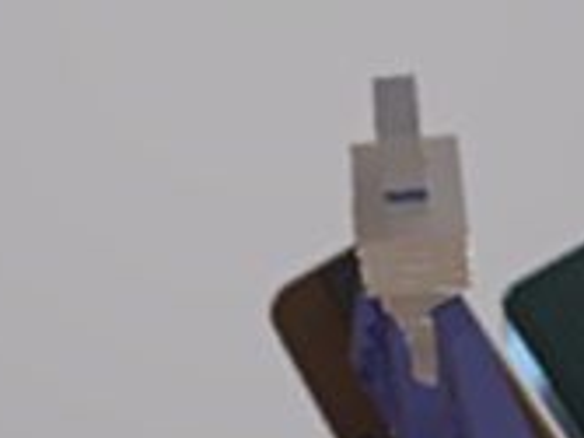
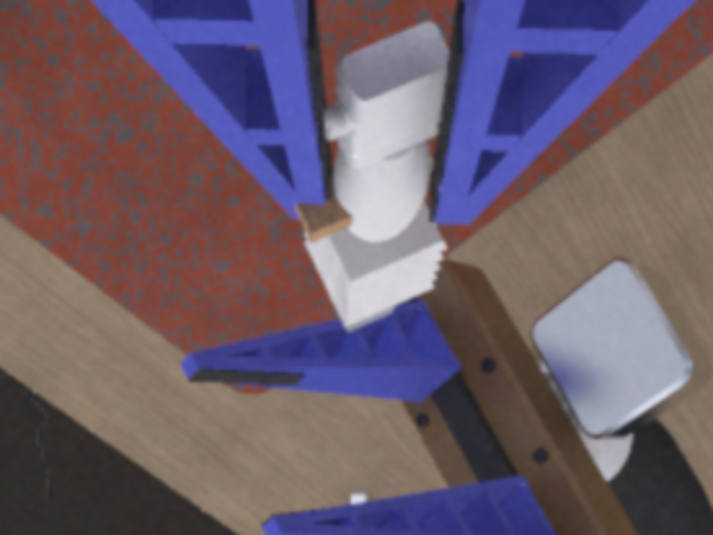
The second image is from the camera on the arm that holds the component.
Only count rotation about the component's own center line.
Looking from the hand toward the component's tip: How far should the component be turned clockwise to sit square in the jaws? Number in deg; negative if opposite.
27
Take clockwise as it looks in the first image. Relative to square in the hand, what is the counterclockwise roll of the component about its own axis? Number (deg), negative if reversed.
-27
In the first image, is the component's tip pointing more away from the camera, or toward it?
Toward
